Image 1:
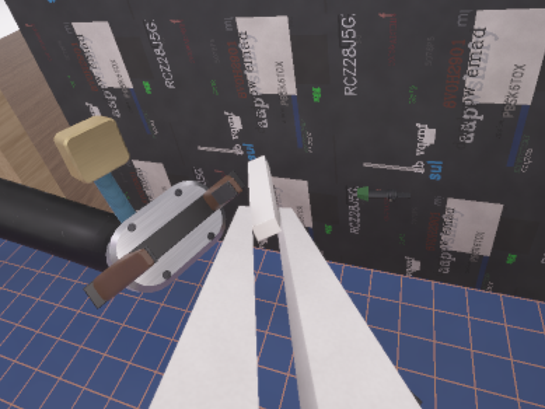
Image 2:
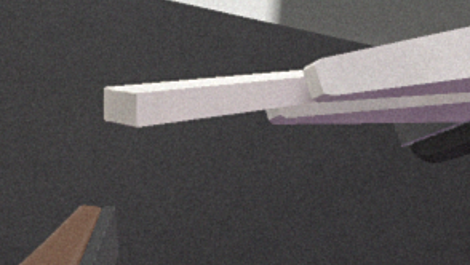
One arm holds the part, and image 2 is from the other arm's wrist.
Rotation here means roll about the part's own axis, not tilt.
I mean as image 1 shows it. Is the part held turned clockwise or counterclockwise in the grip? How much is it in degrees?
counterclockwise, 27 degrees
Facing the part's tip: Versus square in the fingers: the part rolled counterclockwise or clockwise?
clockwise
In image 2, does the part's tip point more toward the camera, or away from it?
toward
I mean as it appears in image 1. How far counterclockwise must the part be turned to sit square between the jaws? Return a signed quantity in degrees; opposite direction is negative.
-27
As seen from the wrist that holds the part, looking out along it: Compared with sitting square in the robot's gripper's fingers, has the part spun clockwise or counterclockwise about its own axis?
counterclockwise
